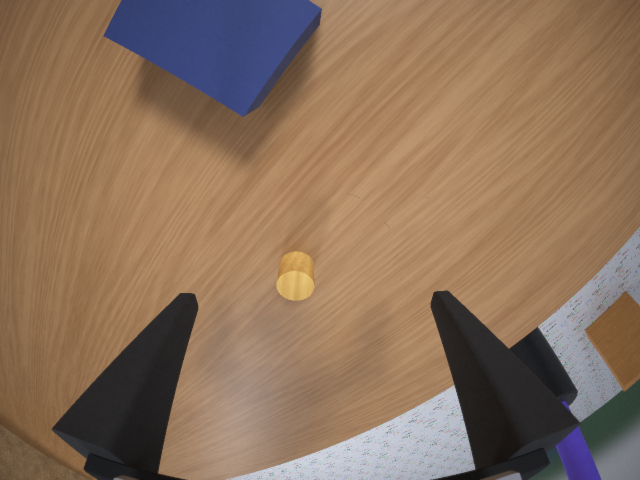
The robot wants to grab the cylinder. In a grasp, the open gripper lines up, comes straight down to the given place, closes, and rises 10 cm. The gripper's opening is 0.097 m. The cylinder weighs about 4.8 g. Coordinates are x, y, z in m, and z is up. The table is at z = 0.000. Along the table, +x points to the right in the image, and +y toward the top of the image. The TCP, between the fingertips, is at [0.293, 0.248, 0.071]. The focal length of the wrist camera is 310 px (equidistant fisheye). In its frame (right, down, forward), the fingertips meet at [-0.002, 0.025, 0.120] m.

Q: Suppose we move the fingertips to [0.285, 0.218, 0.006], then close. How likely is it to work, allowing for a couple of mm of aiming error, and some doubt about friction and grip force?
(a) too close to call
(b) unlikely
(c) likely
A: c
